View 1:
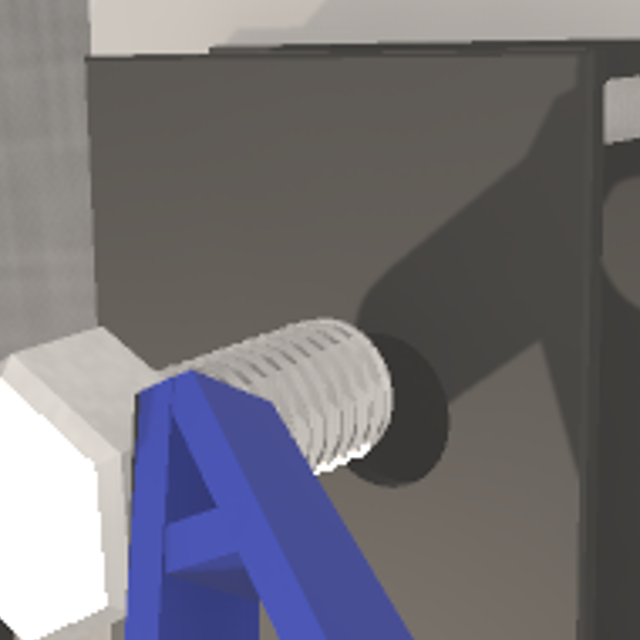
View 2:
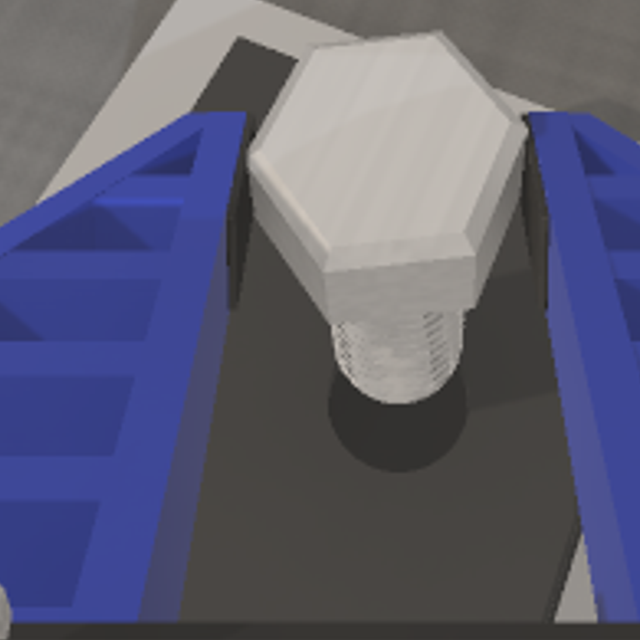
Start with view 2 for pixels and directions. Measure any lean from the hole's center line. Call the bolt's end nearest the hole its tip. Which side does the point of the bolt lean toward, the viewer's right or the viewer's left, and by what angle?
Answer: The viewer's right, 2°

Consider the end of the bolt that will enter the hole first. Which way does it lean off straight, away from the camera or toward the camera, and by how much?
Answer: Away from the camera, 2°

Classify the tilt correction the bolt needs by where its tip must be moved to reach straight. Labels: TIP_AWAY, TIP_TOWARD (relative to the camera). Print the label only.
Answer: TIP_TOWARD

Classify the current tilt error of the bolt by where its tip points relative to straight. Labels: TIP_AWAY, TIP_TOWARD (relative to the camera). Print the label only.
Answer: TIP_AWAY

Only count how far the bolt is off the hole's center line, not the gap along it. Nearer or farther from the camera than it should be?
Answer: farther

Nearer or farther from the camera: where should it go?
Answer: nearer

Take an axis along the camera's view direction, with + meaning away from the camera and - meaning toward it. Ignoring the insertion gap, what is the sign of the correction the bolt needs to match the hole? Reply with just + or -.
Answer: -
